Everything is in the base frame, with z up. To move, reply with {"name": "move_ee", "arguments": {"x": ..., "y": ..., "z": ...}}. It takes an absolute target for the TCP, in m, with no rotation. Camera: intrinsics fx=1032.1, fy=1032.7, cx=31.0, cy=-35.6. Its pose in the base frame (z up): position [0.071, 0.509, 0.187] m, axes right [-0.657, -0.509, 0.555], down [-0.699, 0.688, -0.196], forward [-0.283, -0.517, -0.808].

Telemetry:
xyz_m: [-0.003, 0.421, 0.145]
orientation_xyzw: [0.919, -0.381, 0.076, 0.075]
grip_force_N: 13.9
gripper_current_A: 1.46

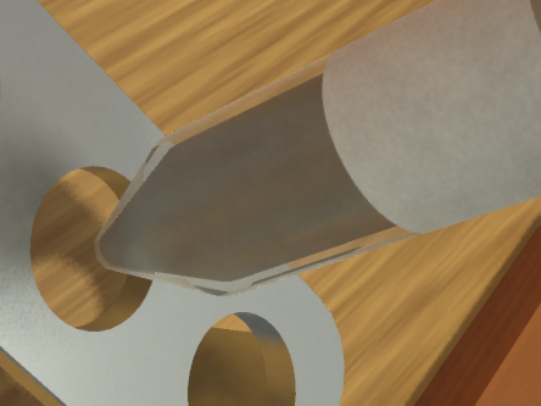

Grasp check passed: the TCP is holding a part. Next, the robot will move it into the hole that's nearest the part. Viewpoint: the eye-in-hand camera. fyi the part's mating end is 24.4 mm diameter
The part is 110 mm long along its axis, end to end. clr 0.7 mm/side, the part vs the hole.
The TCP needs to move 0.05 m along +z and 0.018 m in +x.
{"name": "move_ee", "arguments": {"x": 0.015, "y": 0.421, "z": 0.195}}
